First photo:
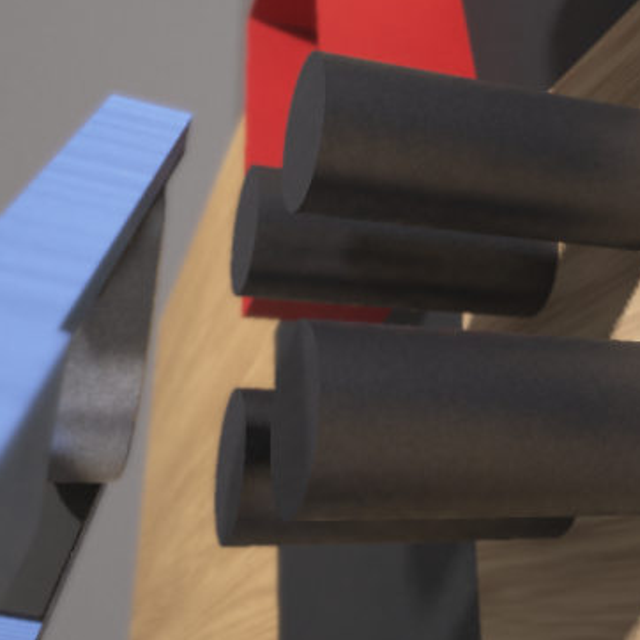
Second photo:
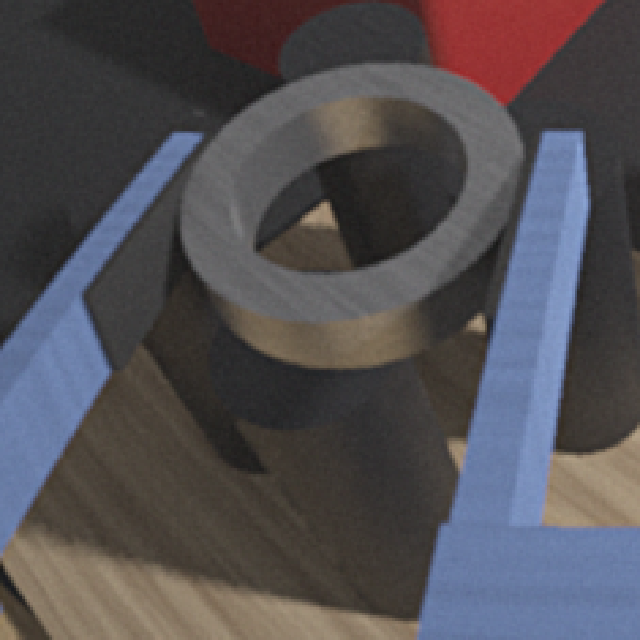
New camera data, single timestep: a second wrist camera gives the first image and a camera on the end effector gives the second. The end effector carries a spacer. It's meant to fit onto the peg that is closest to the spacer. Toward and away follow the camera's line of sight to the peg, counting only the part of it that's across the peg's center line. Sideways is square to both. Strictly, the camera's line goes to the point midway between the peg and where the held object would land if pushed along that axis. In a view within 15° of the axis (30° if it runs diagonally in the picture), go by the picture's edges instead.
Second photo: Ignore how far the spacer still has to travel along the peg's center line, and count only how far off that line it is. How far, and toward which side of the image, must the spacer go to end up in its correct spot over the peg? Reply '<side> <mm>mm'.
left 12.8mm
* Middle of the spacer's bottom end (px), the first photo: (139, 312)
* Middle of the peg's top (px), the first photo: (293, 416)
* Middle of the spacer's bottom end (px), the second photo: (365, 228)
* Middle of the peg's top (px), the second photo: (301, 345)
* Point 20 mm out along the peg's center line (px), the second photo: (250, 241)
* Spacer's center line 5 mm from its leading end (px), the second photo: (353, 196)
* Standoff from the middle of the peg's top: 22.0 mm
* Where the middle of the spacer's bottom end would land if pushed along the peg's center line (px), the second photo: (410, 345)
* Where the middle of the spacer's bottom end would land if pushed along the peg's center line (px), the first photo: (316, 323)
